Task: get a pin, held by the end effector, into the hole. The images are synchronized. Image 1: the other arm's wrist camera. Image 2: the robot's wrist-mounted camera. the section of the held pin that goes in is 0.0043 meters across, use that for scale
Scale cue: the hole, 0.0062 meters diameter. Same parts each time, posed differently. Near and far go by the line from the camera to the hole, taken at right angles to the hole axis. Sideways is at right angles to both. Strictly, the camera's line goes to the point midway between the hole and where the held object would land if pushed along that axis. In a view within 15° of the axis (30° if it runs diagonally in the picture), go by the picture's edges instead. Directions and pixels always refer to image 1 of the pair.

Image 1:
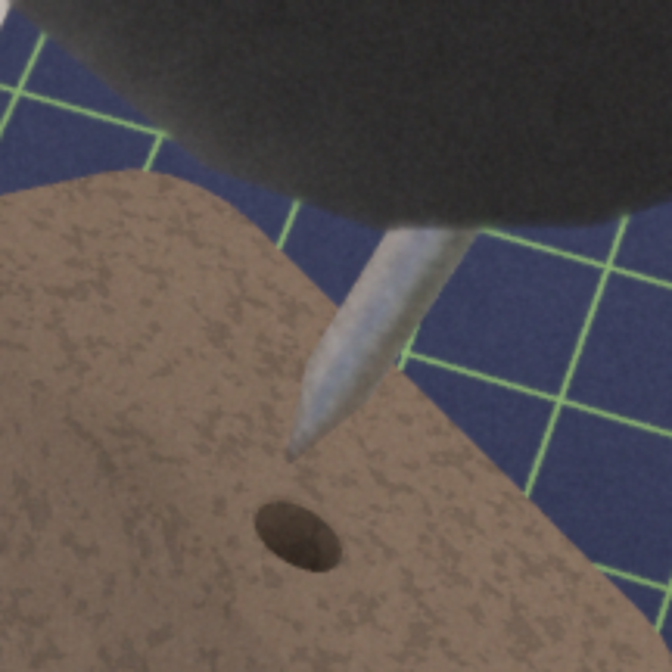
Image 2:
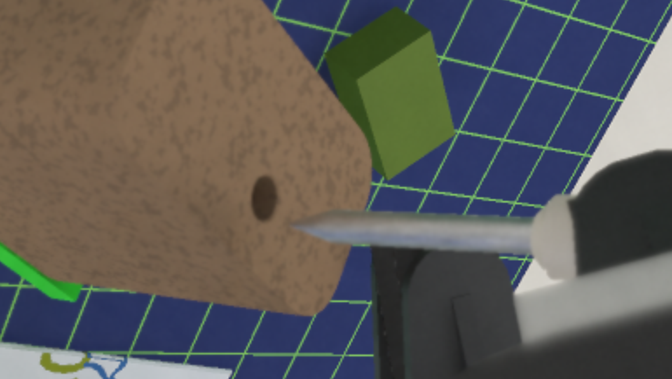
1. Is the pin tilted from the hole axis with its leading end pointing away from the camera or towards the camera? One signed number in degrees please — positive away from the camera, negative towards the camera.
-2
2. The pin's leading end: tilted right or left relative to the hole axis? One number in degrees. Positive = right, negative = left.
-2
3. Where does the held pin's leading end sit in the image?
(288, 459)
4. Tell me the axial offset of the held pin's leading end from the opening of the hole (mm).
6.5

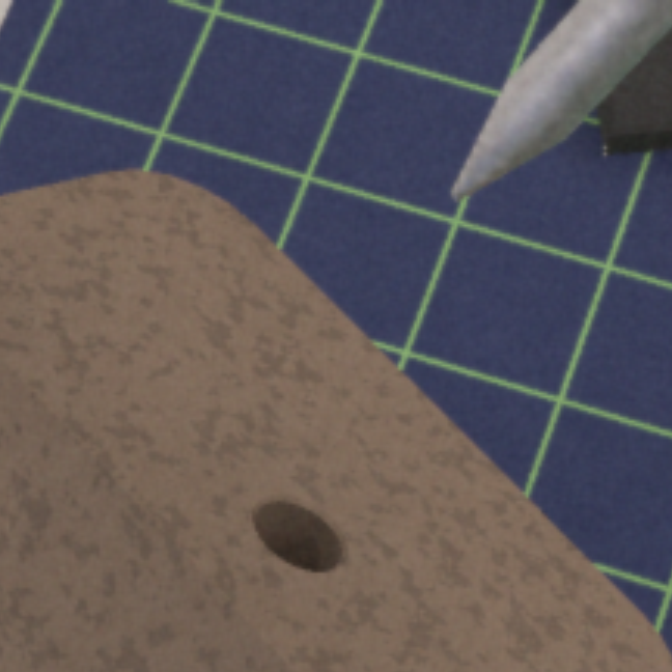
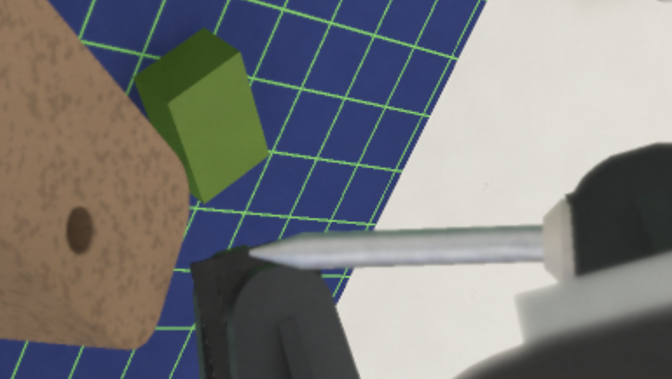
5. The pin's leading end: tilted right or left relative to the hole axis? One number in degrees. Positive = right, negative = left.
-12
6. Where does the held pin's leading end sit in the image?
(454, 197)
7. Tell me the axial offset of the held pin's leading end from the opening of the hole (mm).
25.9
